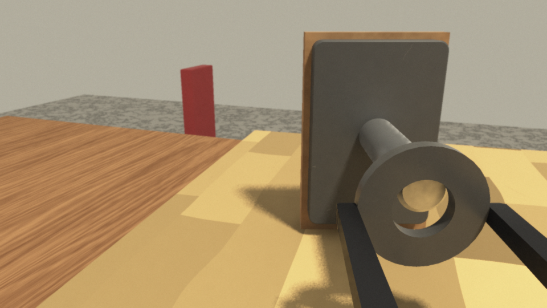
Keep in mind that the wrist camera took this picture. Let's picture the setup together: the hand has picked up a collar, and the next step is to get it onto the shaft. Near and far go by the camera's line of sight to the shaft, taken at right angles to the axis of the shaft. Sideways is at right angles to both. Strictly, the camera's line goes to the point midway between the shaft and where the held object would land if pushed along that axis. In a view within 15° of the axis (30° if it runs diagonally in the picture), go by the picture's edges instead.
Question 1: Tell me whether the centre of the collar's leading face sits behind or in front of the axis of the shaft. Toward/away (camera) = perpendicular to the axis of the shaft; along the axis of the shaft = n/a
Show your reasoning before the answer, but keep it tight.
Leading end at [417, 202], shaft at [424, 190]
Gap along the axis ≈ 0.1 mm
Pushed straight on, it lands at [417, 201]
Its miss has a component of 5.6 px away from the viewer
Scale that way ≈ 2.96 px/mm
Offset = 5.6 / 2.96 = 1.9 mm
Answer: behind

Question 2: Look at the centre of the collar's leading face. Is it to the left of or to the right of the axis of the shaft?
left
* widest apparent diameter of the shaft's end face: 44 px
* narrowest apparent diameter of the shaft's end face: 38 px
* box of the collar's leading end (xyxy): [354, 141, 482, 257]
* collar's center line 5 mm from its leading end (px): [423, 209]
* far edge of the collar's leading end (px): [452, 244]
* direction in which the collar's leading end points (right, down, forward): [0.00, -0.31, 0.95]
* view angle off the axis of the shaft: 30 degrees
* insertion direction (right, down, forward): [0.00, -0.31, 0.95]
